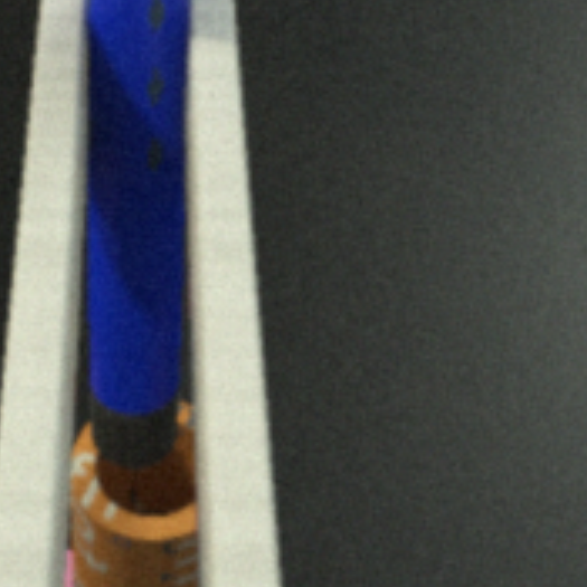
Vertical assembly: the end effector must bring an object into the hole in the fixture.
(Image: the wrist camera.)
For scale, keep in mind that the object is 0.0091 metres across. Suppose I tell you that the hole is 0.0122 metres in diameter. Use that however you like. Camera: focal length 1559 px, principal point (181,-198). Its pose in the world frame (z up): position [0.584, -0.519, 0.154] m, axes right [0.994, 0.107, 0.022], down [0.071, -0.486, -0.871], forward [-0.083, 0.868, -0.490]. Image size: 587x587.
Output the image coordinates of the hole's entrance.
(152,465)

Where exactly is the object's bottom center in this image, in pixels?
(134,438)

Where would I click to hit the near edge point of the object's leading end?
(133,467)

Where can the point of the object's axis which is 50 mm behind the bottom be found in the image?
(137,60)

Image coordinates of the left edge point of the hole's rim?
(94,465)

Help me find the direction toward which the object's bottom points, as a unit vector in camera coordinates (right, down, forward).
[-0.02, 0.87, 0.49]

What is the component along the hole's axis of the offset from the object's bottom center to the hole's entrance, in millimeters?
3.1 mm

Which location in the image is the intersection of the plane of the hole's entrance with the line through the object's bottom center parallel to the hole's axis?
(134,457)

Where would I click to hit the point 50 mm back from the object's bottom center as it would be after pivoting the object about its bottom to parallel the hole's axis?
(138,60)

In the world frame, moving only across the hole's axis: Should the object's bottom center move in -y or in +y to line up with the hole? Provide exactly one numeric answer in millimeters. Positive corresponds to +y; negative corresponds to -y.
-0.7

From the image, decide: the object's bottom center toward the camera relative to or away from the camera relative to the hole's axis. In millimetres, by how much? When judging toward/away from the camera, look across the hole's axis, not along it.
away, 0.9 mm

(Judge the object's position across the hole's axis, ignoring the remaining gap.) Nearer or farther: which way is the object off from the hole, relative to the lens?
Farther

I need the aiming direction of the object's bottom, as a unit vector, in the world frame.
[0.00, 0.00, -1.00]

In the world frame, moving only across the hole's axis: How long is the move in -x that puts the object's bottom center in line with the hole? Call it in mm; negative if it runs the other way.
-2.1

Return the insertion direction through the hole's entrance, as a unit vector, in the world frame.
[0.00, 0.00, -1.00]

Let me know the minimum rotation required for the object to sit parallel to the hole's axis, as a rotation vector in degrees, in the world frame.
[0, 0, 0]

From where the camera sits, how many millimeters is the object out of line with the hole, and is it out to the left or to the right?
2.0 mm, to the left

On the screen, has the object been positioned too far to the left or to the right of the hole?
It has been positioned too far to the left.
